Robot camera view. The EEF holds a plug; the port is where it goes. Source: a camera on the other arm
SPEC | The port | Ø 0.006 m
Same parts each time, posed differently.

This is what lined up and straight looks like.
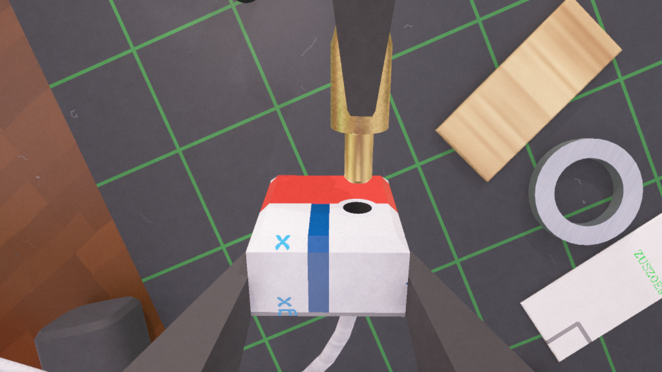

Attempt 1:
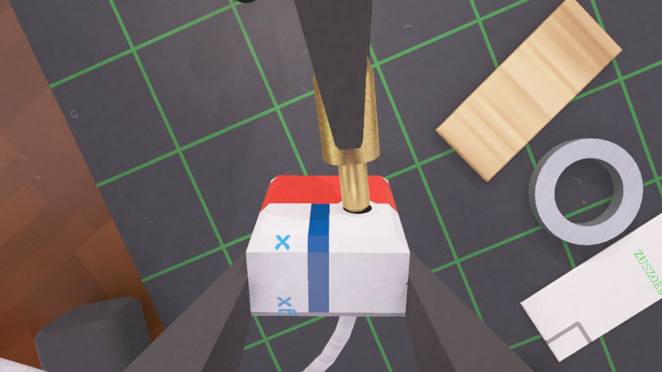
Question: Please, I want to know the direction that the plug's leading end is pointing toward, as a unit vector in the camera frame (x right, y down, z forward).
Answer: [0.12, 0.92, 0.36]

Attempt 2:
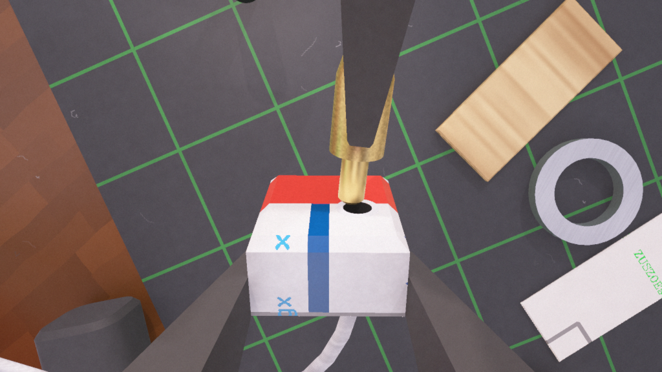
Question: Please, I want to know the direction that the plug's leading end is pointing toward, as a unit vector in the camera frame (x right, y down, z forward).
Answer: [-0.09, 0.91, 0.41]

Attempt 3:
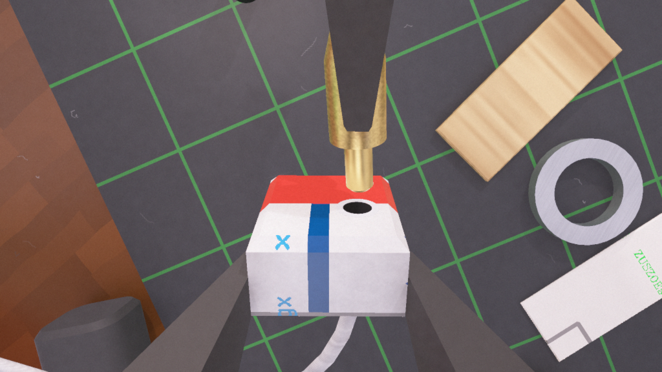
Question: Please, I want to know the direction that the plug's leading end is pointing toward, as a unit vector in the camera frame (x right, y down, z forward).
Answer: [0.07, 0.88, 0.48]
